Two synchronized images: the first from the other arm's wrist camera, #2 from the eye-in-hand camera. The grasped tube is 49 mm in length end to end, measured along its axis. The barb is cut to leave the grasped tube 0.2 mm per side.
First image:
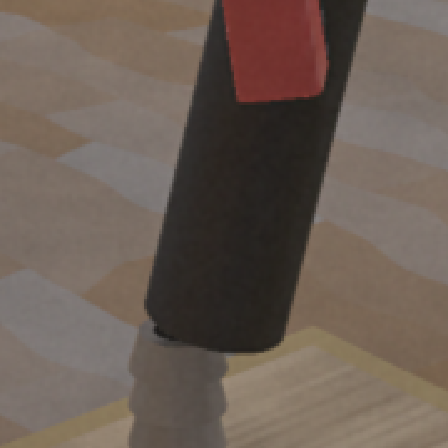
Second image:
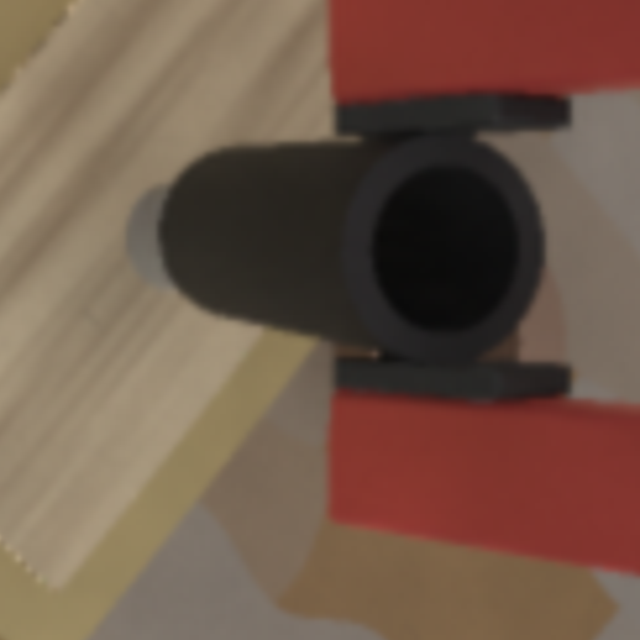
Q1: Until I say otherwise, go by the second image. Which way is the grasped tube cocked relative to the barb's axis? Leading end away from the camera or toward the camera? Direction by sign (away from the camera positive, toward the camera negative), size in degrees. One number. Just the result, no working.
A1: 12
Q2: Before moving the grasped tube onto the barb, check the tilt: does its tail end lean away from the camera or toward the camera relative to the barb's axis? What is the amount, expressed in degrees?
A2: Toward, 12°
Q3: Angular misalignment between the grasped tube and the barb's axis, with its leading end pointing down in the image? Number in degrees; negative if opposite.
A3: -1
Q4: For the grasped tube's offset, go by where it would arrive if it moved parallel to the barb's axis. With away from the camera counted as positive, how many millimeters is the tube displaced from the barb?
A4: -4.4 mm
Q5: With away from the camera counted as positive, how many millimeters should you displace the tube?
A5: 4.4 mm
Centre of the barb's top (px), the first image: (178, 330)
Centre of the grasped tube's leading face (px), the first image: (214, 320)
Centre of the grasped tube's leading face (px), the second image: (238, 232)
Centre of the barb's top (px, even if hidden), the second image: (265, 238)
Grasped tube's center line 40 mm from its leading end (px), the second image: (399, 245)
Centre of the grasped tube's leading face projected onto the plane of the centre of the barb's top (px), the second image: (229, 232)
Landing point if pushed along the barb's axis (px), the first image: (213, 334)
